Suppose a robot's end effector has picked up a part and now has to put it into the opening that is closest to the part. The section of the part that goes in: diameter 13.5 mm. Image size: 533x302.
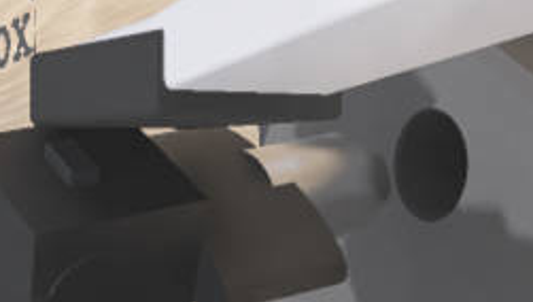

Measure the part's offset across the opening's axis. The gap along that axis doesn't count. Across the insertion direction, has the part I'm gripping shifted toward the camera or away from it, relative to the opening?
It has shifted away from the camera.
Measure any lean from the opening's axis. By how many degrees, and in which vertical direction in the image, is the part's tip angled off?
10° up
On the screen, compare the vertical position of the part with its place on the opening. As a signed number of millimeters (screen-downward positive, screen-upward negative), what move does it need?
-1.8 mm
